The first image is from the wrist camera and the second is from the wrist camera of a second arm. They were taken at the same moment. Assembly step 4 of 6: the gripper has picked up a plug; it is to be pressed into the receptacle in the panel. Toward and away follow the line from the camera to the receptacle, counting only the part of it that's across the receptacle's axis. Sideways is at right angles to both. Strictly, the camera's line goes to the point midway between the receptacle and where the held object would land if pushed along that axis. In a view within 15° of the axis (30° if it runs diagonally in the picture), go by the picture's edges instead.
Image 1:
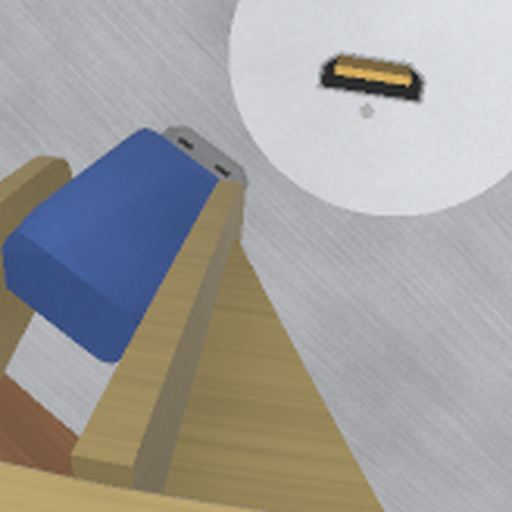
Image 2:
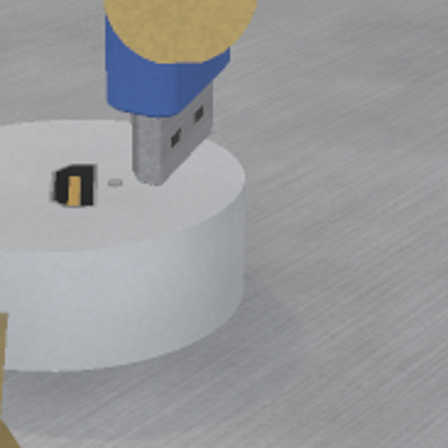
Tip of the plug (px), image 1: (208, 157)
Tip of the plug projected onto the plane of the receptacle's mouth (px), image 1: (226, 129)
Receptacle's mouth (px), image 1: (372, 77)
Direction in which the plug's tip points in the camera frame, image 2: [0.05, 0.82, 0.57]

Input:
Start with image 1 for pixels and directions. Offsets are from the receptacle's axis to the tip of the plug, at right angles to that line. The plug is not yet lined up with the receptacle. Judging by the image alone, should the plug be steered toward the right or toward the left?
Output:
Toward the right
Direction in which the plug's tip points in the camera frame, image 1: [0.25, -0.41, 0.88]
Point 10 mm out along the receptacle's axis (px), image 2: (70, 111)

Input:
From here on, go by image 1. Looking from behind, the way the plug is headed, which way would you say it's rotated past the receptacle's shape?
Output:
Clockwise.

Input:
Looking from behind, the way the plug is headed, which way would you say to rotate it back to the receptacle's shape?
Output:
Counterclockwise.

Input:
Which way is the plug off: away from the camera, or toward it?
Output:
away

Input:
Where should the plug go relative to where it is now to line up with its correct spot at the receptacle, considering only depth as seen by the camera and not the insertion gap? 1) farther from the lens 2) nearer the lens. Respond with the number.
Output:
2

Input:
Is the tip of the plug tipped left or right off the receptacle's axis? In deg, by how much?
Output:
Right, 8°

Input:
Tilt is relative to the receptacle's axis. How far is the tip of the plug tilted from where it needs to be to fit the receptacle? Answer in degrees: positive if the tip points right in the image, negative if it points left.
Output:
+8°
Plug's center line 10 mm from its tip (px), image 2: (169, 75)
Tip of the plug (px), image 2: (168, 156)
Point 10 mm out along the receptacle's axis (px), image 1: (368, 98)
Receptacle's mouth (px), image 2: (73, 185)
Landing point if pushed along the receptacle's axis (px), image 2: (170, 246)

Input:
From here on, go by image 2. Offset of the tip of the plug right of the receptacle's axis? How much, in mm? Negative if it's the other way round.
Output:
+11.6
